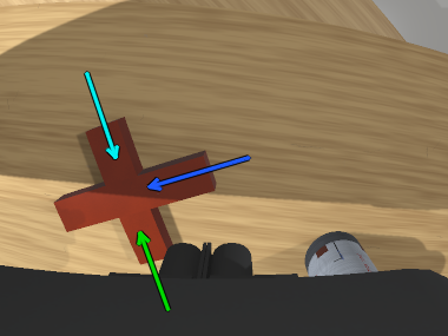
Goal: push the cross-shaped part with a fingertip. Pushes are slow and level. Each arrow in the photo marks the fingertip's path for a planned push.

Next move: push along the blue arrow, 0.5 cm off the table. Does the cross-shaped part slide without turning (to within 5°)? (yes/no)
yes
